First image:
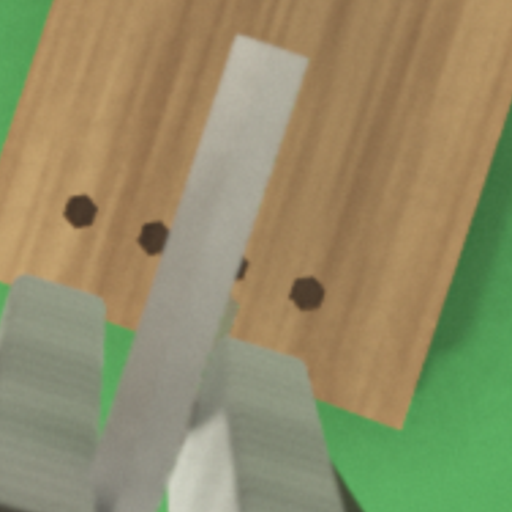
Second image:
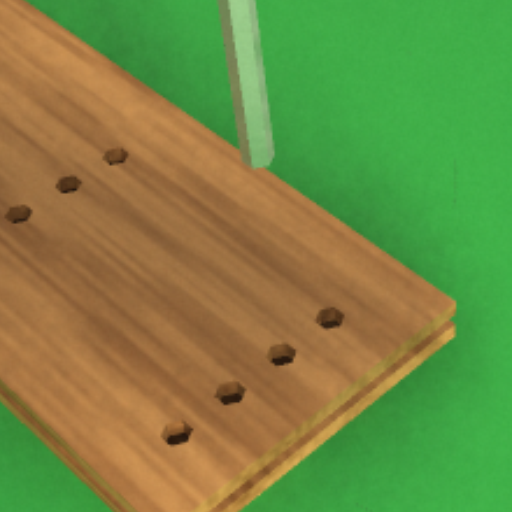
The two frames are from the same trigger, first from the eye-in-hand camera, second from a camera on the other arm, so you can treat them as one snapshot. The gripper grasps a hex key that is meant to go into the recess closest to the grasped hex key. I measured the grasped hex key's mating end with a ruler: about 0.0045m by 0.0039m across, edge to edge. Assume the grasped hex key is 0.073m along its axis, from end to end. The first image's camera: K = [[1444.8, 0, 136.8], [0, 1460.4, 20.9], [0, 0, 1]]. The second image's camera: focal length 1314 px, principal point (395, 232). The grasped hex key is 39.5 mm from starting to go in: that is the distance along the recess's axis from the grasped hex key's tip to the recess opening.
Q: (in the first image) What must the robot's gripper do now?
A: It's lined up and straight, so push it straight in.

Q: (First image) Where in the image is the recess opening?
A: (230, 266)

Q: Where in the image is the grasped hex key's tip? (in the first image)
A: (218, 308)

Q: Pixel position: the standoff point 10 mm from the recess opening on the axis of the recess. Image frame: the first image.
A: (227, 275)

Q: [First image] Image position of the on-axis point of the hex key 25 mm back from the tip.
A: (196, 351)

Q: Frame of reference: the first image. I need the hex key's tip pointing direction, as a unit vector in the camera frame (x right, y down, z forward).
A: [0.13, 0.05, 0.99]

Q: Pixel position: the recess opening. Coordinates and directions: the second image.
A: (281, 354)

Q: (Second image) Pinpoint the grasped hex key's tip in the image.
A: (258, 159)

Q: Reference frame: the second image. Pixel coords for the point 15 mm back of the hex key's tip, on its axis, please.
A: (246, 70)

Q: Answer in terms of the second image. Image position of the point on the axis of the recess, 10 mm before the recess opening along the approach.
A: (276, 311)

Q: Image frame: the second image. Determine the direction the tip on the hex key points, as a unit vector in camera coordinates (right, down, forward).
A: [0.03, 0.70, 0.72]

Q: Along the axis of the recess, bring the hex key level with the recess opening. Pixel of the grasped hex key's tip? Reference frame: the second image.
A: (280, 351)

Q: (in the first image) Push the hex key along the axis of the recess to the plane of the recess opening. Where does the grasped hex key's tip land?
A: (234, 262)

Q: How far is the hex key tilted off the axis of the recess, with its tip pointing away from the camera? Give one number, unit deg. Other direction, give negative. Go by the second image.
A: +1
